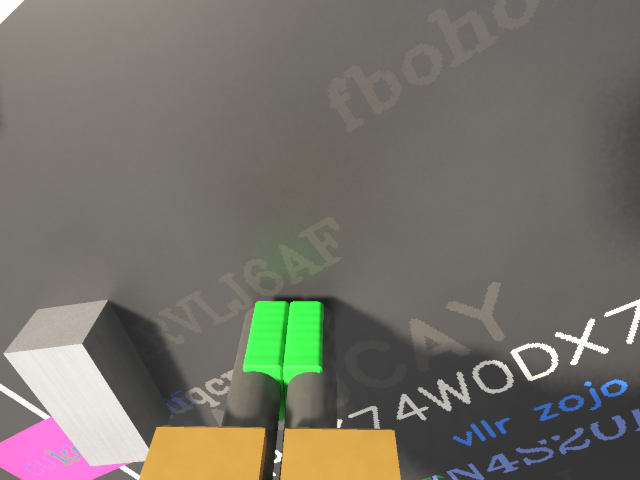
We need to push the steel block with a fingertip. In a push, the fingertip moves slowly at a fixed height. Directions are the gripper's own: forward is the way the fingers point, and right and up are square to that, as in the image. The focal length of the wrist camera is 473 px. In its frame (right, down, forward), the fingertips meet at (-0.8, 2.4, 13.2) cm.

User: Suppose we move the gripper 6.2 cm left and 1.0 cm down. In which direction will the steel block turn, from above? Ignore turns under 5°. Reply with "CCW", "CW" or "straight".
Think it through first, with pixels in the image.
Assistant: The push goes from (290, 327) to (78, 349).
In the image, it goes mostly left.
The center of mass is at (98, 387). Projected to the push's height, it's at (103, 378).
The push's line passes above the center of mass.
Pushing left, above the center of mass, turns it counterclockwise.
Answer: CCW

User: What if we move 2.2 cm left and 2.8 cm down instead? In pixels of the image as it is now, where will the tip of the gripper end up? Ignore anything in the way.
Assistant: (222, 392)

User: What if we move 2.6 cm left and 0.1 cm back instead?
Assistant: (196, 330)

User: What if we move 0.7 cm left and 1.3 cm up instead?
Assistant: (261, 292)
